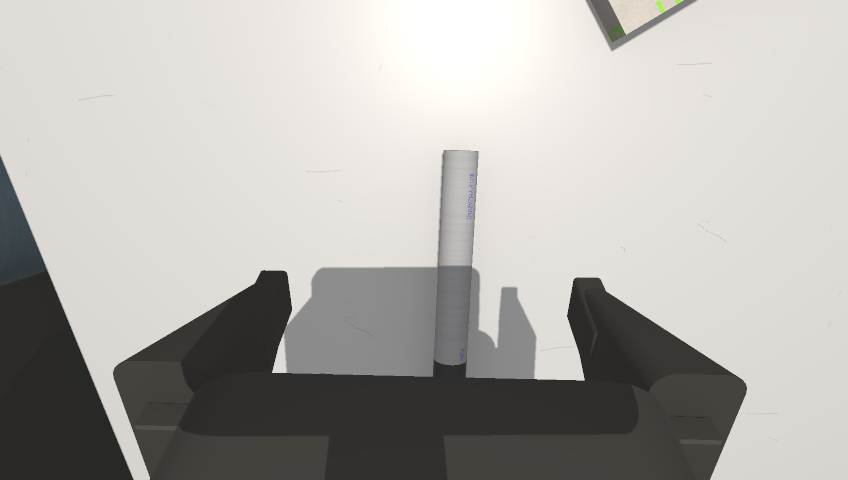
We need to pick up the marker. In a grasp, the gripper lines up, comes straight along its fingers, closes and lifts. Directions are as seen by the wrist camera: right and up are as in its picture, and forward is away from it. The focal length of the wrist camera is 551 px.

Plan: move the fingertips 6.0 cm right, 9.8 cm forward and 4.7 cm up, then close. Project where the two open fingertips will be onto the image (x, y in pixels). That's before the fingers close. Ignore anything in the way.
(476, 166) and (645, 170)

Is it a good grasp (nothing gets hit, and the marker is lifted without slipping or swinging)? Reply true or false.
false

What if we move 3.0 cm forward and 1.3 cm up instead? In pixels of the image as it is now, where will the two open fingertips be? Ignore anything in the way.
(312, 243) and (545, 248)
